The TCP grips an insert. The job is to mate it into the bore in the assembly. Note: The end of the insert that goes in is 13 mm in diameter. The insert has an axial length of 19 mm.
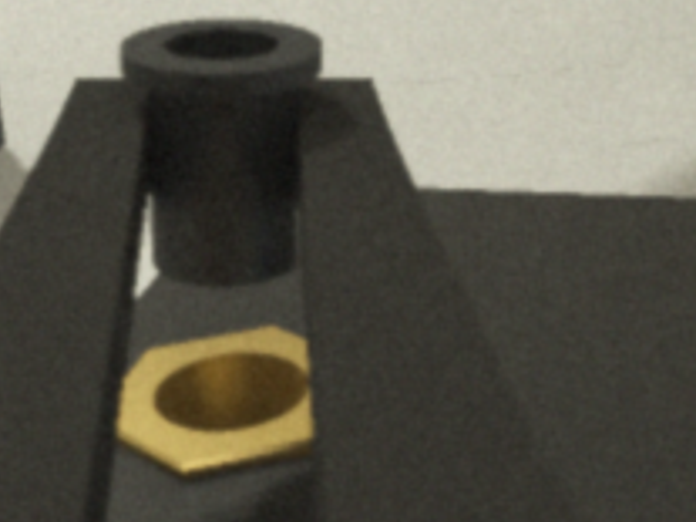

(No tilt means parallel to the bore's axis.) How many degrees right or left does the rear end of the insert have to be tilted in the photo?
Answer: 5.7° left.

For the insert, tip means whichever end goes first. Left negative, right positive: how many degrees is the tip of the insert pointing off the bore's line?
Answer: -5.7°

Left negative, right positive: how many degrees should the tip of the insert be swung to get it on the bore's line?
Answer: 5.7°

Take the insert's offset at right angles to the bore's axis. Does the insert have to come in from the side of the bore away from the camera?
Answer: No

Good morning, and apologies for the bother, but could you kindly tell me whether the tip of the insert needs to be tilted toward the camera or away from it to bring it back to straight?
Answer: Away

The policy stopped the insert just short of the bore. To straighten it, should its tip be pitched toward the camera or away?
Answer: Its tip should be pitched away from the camera.

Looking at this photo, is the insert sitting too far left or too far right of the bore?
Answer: It's sitting too far right.

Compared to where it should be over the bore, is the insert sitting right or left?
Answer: right

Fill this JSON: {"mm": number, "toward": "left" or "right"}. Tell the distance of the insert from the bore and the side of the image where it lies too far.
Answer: {"mm": 1.0, "toward": "right"}
